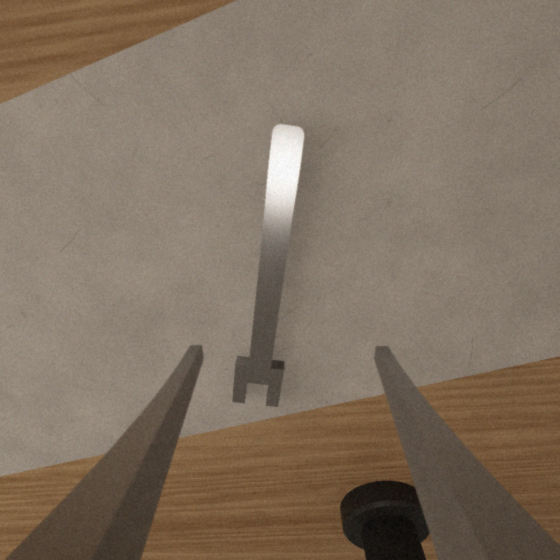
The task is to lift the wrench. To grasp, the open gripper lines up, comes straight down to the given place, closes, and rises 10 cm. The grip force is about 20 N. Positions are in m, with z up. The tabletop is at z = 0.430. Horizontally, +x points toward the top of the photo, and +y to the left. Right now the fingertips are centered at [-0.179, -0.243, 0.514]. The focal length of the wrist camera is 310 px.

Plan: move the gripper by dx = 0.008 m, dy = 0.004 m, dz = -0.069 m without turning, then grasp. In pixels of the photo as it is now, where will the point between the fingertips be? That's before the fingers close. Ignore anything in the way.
[281, 273]

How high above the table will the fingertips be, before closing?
0.015 m

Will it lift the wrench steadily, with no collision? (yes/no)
no
